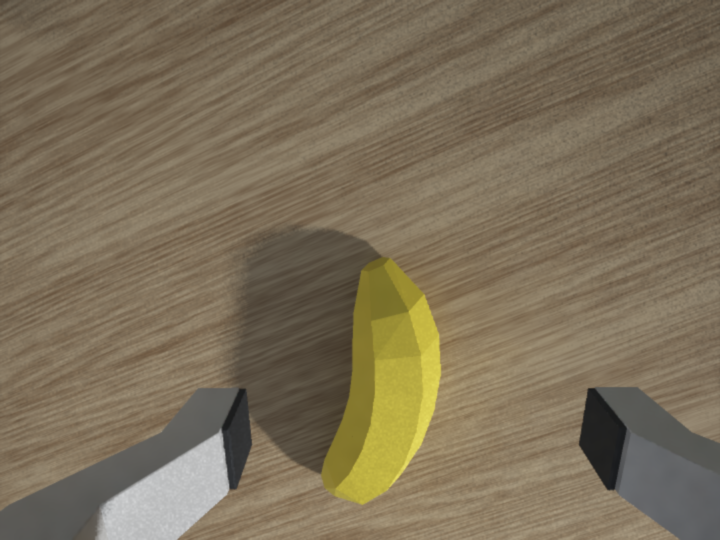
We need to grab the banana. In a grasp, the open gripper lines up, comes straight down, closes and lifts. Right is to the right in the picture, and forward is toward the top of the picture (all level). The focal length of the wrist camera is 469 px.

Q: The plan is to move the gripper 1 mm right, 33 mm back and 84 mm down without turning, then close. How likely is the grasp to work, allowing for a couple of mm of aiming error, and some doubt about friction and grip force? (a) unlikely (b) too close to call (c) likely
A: c

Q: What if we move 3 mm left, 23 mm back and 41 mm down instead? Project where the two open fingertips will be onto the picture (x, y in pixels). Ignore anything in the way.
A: (275, 399) and (507, 399)

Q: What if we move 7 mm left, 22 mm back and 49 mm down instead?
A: (269, 384) and (490, 383)

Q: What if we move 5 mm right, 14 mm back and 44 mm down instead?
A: (300, 370) and (531, 369)
